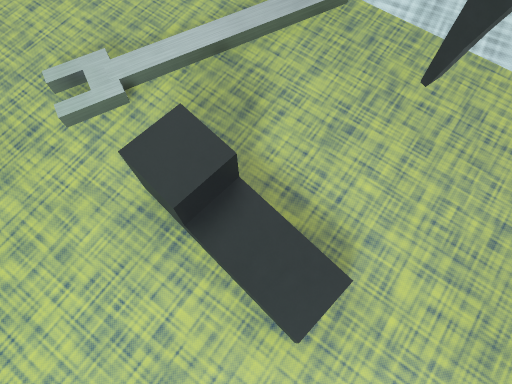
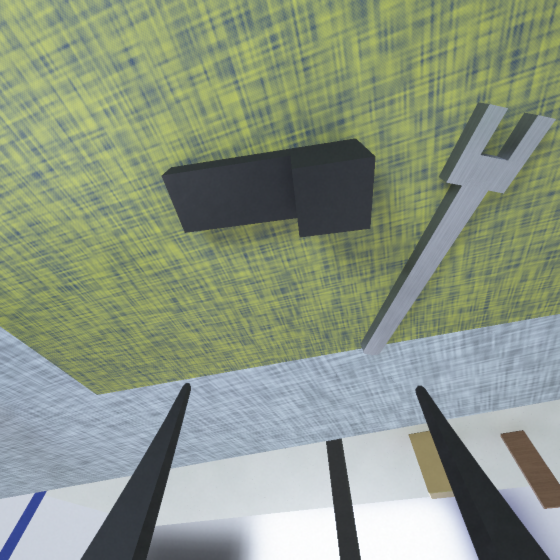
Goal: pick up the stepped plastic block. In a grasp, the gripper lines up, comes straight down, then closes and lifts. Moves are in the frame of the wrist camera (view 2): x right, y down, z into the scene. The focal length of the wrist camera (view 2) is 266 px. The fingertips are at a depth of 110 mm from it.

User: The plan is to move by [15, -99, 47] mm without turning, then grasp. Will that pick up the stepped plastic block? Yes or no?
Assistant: Yes
